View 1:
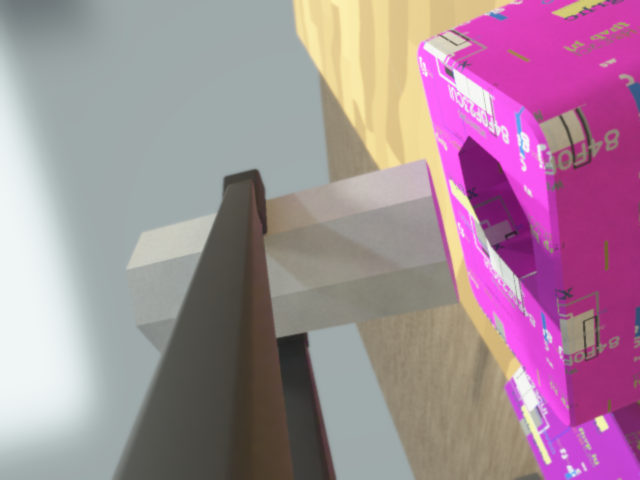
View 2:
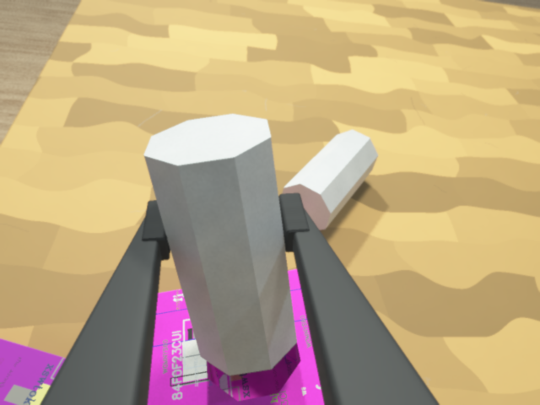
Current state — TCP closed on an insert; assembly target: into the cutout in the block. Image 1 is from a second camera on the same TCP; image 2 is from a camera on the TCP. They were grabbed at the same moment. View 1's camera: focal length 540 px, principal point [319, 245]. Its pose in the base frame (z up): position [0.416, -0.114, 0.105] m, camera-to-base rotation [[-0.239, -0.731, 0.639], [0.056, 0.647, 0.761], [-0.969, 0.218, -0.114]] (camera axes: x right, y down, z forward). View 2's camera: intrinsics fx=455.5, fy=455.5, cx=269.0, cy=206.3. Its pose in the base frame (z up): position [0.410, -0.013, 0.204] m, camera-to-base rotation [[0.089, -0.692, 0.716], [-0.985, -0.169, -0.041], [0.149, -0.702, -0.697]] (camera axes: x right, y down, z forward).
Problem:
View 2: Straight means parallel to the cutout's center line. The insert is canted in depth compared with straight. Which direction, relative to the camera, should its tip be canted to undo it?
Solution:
Away from the camera
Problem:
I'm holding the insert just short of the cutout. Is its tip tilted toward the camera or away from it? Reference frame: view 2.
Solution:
Toward the camera.
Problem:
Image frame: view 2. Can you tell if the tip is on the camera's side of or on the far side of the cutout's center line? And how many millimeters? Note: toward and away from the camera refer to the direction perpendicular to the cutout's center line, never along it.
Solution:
0.0 mm
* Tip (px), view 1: [443, 231]
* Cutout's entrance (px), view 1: [494, 209]
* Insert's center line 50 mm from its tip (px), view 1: [246, 275]
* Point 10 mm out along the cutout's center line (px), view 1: [454, 226]
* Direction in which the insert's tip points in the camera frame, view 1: [0.94, -0.22, -0.26]
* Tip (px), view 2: [248, 334]
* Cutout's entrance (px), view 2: [251, 351]
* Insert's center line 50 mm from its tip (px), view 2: [223, 210]
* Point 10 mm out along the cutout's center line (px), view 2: [248, 338]
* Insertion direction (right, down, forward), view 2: [0.08, 0.68, 0.73]
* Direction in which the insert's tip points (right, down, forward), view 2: [0.12, 0.86, 0.49]
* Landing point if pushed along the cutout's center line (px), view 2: [251, 351]
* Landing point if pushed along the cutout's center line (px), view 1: [494, 209]
